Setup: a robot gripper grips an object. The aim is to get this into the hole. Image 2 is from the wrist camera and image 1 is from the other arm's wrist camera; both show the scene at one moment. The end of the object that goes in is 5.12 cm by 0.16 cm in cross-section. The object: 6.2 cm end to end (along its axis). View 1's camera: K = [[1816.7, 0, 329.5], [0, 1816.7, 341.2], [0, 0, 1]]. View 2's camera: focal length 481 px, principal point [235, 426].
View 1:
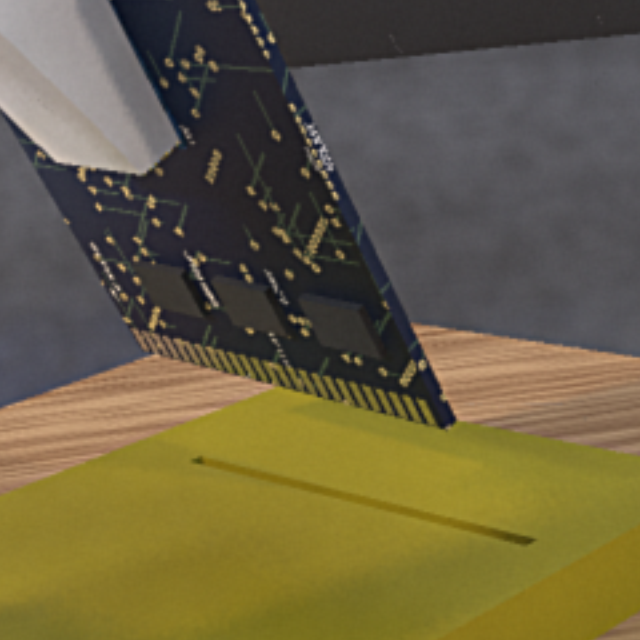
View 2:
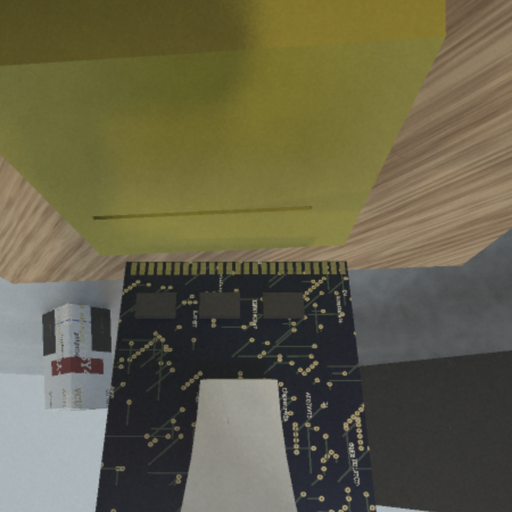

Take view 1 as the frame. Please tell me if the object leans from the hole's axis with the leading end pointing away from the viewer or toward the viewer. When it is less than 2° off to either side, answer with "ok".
Away
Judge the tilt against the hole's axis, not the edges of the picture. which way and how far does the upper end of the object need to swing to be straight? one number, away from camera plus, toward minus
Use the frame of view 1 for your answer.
+18°
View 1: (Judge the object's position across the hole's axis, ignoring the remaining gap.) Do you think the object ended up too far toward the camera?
No
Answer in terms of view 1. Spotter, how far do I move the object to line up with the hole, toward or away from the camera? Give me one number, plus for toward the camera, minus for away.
+6 mm
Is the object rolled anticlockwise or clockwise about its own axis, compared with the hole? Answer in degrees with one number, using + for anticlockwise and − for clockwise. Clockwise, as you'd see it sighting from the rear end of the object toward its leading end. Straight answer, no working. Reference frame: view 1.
-3
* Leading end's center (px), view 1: [286, 383]
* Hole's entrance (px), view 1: [348, 496]
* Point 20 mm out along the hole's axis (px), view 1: [329, 323]
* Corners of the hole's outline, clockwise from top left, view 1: [189, 461], [202, 456], [535, 538], [523, 545]
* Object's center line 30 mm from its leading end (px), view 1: [170, 168]
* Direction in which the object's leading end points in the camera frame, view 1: [0.39, 0.75, 0.53]
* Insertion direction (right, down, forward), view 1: [0.10, 0.96, 0.27]
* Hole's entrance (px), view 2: [200, 213]
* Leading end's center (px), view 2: [236, 263]
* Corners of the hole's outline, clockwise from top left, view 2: [92, 216], [311, 205], [310, 209], [95, 219]
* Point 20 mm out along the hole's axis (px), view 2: [203, 298]
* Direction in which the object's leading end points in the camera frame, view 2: [0.00, -0.91, 0.41]
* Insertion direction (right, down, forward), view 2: [-0.03, -1.00, -0.02]
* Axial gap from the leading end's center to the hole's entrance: 12 mm
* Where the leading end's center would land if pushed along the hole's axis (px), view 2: [234, 211]
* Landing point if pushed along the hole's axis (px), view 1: [298, 484]
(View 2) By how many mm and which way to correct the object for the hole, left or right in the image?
8 mm left
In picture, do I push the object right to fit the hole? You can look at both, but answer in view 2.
No
